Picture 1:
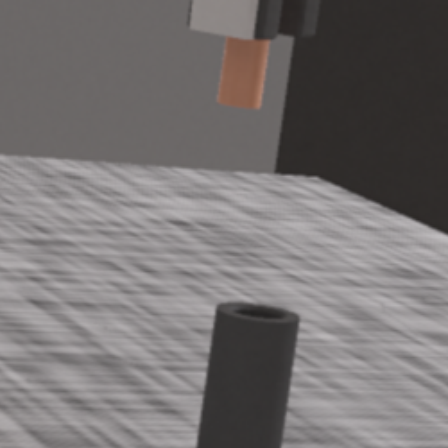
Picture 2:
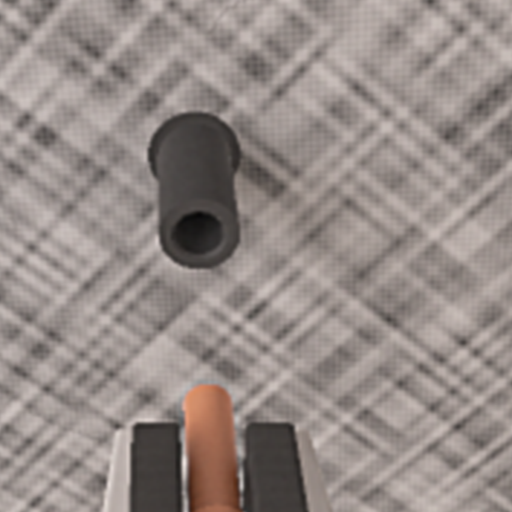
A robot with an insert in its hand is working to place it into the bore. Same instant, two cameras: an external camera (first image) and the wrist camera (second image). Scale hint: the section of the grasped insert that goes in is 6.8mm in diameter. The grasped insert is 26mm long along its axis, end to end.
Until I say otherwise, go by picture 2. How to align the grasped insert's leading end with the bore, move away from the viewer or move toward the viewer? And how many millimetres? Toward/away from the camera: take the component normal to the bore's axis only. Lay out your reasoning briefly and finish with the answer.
Picture 2: tip at x=208, y=403, bore at x=199, y=235
Picture 1: tip at x=238, y=104, bore at x=258, y=312
Let g be the gap along the axis, d the offset away from picture 2's camera, and s the offset to the right in picture 2
s ≈ -0.3 mm
In picture 2 it looks 23.5 mm out along the axis: 0.52 g + 0.85 d = 23.5
In picture 1 it looks 31.7 mm out along the axis: 0.98 g + 0.06 d - 0.18 s = 31.7
Solving: g = 31.8 mm, d = 8.2 mm
Answer: Toward, 8.2 mm
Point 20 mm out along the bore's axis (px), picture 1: x=276, y=187
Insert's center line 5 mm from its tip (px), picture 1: x=243, y=73
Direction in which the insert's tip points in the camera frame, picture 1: [-0.15, 0.98, 0.10]
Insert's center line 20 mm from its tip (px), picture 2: x=214, y=509
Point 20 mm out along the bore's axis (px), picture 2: x=204, y=306
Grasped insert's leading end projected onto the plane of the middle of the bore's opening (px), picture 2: x=200, y=277
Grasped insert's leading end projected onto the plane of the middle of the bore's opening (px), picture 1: x=210, y=301
